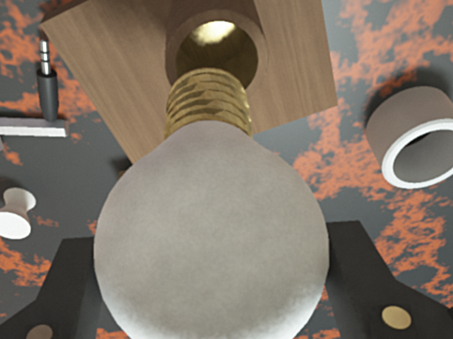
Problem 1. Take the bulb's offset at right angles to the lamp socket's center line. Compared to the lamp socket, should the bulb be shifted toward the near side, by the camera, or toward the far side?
Toward the near side, 6.4 mm.
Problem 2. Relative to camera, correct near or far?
Near
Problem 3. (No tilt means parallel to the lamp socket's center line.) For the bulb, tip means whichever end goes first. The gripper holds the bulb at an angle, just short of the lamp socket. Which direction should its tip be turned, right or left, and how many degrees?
Left, 2 degrees
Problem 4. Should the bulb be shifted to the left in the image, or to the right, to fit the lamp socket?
It should be shifted to the right.
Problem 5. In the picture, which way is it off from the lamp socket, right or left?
left
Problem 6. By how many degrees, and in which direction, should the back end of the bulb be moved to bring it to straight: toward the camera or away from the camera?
3°, toward the camera
